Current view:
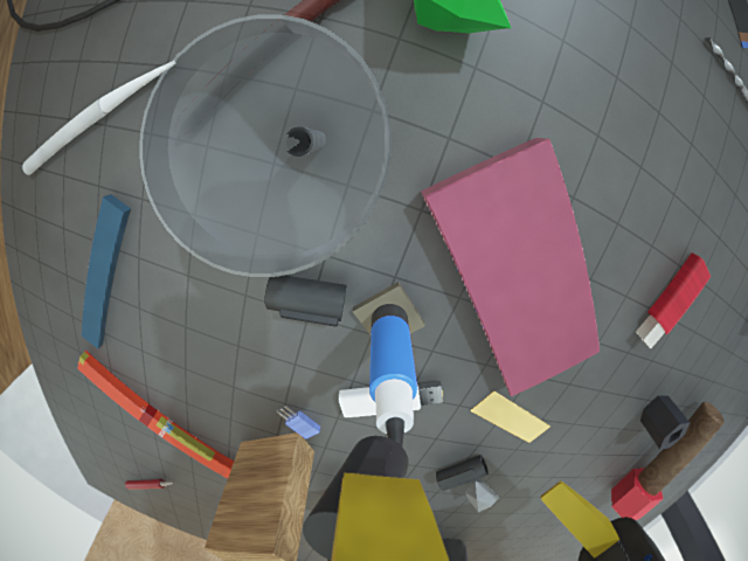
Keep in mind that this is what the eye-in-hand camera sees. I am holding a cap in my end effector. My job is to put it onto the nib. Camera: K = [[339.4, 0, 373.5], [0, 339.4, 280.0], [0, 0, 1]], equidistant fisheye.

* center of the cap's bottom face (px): (380, 459)
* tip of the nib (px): (396, 446)
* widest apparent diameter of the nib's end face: 13 px
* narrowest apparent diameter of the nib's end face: 8 px
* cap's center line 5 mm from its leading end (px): (375, 469)
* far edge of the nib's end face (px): (396, 450)
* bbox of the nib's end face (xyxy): [389, 442, 402, 450]
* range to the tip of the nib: 9.7 cm
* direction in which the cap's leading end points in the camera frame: [0.25, -0.05, 0.97]
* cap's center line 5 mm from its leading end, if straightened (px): (380, 474)
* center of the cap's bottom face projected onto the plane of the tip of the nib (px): (380, 447)

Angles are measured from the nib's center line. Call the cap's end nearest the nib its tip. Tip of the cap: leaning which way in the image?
Right

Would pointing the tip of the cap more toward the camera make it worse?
No

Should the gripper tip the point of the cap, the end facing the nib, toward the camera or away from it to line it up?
Toward the camera
